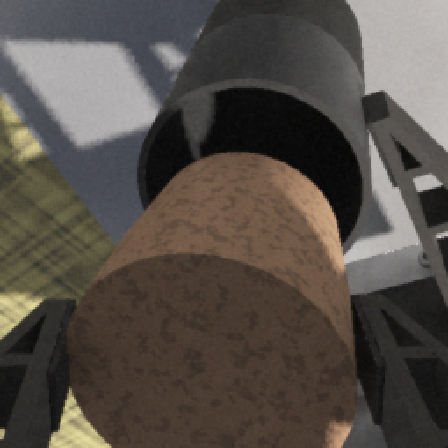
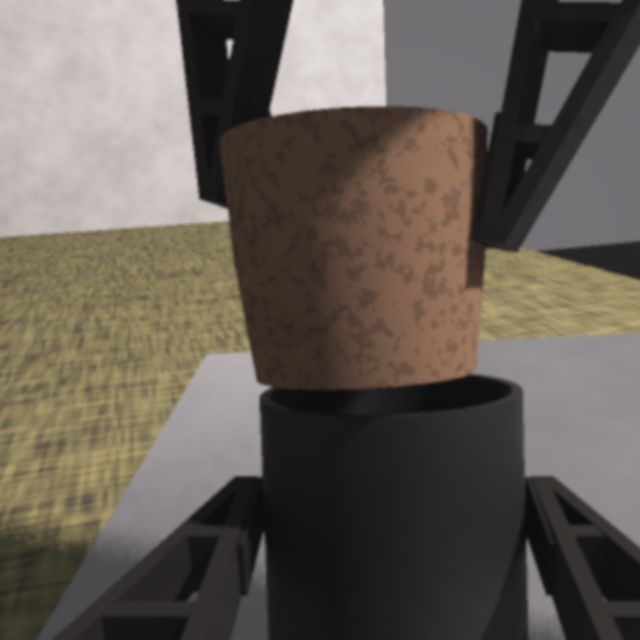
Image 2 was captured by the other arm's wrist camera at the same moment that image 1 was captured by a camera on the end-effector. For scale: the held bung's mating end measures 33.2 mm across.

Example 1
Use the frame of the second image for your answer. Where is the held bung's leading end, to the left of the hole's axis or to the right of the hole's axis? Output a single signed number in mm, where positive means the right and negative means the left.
-3.2
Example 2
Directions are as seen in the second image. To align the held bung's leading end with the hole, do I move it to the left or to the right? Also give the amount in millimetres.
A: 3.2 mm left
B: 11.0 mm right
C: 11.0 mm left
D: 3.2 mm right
D
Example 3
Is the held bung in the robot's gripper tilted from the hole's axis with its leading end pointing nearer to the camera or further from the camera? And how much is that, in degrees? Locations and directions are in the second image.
nearer, 2 degrees
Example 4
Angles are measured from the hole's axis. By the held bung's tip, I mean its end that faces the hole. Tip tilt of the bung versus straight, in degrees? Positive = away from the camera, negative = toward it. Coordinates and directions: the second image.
-2°
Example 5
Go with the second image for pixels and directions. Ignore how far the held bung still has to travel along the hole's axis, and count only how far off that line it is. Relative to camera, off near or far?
Near
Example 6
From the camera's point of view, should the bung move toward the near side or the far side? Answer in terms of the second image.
Toward the far side.
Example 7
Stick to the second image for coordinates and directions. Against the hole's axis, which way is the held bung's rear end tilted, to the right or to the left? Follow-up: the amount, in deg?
left, 1 degree
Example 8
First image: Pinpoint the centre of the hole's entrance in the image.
(251, 188)
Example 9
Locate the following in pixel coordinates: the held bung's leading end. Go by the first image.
(244, 236)
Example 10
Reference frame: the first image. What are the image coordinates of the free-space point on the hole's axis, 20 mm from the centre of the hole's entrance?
(235, 266)
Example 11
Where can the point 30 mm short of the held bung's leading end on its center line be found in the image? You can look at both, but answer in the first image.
(207, 375)
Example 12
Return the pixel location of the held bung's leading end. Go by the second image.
(366, 373)
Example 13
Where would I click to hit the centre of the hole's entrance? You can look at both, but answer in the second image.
(390, 389)
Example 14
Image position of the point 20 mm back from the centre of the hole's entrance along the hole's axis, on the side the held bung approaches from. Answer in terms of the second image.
(386, 248)
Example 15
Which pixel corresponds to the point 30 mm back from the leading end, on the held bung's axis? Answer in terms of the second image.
(354, 148)
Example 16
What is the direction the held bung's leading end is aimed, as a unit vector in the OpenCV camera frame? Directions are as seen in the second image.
[0.05, 1.00, 0.01]
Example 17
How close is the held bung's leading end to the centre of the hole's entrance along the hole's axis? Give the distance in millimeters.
3.3 mm
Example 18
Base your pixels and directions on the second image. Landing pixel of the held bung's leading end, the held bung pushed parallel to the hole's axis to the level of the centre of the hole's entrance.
(367, 397)
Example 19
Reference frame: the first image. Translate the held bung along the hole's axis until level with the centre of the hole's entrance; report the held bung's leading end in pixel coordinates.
(247, 224)
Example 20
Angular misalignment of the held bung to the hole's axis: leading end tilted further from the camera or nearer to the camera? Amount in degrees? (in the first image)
further, 1 degree
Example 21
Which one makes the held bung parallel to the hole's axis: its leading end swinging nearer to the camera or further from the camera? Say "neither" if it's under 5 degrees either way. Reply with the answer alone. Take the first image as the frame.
neither
